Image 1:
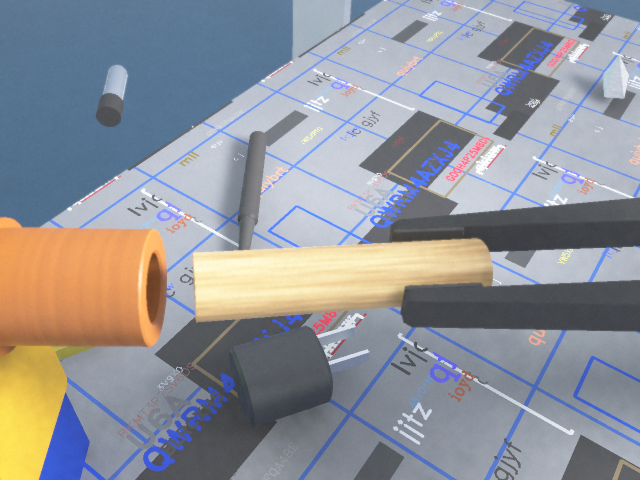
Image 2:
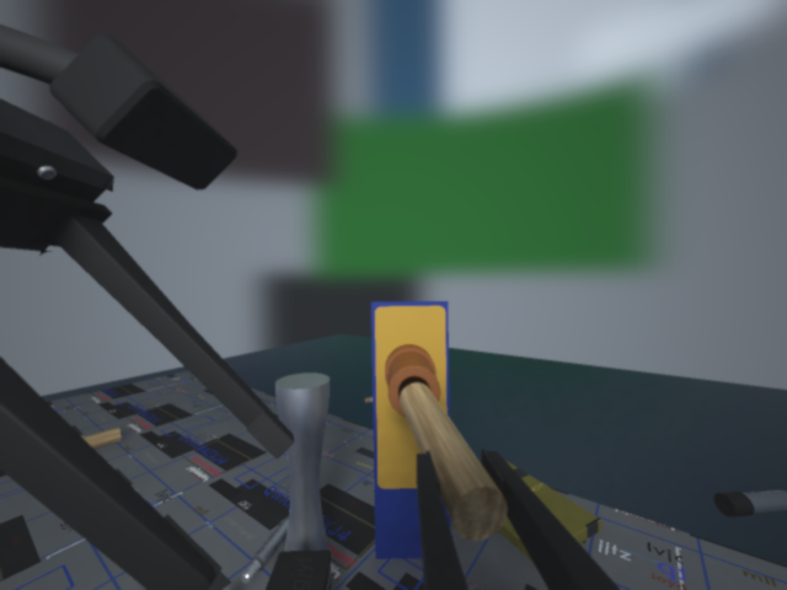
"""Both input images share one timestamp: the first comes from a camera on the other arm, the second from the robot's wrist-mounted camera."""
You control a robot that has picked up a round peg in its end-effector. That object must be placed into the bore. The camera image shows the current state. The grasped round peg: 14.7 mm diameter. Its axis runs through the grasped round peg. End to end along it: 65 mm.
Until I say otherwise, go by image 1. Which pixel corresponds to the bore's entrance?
(155, 287)
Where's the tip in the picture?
(194, 287)
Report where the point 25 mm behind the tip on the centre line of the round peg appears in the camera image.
(310, 280)
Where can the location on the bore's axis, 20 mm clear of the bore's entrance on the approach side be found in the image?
(250, 288)
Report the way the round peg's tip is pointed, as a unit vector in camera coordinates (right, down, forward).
[-0.97, 0.05, -0.23]
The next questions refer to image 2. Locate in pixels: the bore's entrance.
(414, 392)
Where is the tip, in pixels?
(415, 398)
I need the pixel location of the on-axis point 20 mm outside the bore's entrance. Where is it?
(417, 409)
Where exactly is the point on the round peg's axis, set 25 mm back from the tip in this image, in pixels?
(432, 429)
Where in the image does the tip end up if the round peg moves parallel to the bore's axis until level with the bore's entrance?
(414, 392)
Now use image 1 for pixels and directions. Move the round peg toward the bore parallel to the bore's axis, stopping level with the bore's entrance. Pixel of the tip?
(155, 287)
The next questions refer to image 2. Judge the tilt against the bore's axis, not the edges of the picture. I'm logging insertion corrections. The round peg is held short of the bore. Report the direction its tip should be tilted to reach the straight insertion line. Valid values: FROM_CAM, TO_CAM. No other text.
FROM_CAM
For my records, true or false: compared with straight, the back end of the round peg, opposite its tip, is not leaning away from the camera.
False
